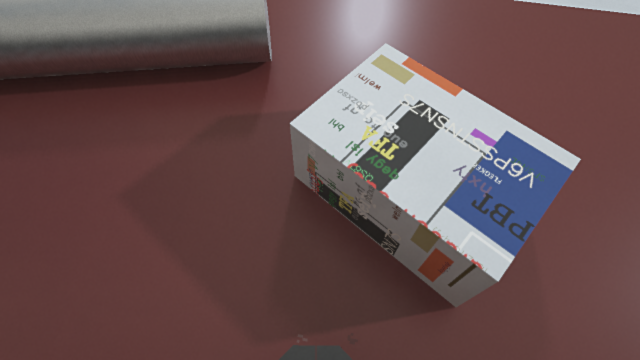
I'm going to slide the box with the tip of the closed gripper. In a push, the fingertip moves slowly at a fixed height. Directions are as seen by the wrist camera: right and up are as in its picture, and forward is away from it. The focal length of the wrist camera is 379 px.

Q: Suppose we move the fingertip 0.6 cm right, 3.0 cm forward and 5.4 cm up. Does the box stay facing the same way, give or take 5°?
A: No.

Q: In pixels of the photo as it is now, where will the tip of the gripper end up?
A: [336, 143]

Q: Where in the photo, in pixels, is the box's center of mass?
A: [419, 168]
